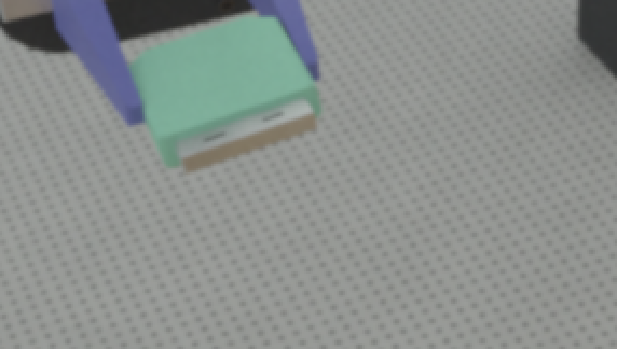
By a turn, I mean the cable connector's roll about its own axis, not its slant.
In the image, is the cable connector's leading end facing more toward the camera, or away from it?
toward
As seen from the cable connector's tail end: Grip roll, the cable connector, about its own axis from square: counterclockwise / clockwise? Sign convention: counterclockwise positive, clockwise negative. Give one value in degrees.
-6
